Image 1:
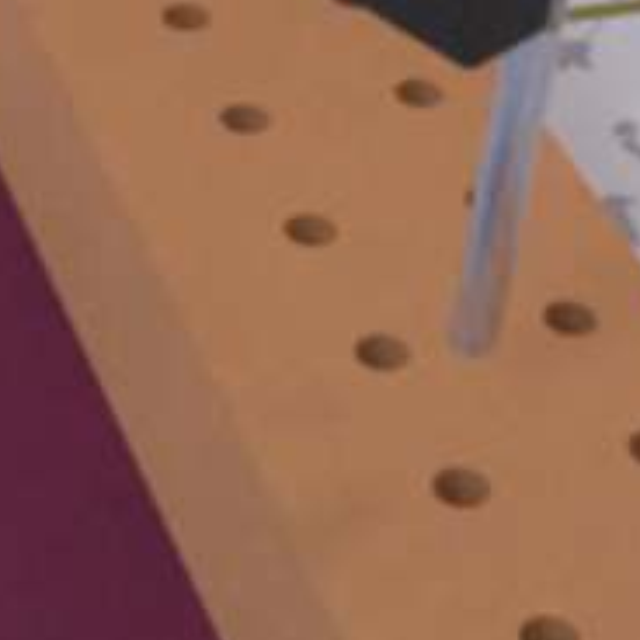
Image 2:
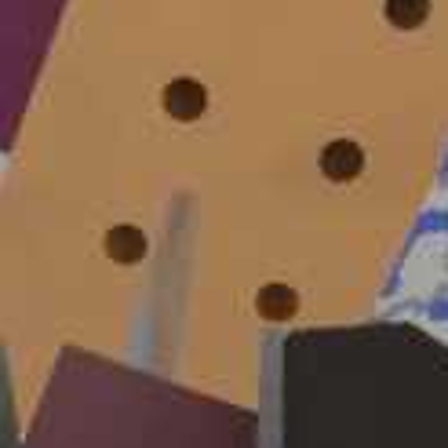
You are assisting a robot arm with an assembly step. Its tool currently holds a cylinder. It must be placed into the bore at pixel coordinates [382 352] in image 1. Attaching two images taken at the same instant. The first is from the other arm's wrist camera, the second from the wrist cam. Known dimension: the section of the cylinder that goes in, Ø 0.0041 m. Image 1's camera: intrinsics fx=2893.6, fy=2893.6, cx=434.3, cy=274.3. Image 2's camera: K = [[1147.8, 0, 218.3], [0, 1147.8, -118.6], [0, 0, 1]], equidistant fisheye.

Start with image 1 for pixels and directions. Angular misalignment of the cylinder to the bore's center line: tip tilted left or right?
left
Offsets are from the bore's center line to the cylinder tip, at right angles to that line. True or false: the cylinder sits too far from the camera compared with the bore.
False
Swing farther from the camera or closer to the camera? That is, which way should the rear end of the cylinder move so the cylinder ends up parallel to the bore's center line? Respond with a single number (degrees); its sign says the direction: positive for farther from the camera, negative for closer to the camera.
1
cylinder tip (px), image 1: [472, 340]
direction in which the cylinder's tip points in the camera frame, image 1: [-0.14, 0.76, 0.63]
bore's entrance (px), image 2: [184, 99]
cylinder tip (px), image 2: [183, 208]
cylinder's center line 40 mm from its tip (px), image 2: [138, 432]
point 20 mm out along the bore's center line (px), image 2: [165, 156]
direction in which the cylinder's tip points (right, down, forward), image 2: [0.05, -0.10, 0.99]
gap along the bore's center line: 7.1 mm
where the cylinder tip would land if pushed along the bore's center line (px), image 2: [189, 185]
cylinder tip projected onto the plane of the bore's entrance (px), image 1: [463, 408]
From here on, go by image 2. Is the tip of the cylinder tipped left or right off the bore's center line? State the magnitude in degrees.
left, 1 degree
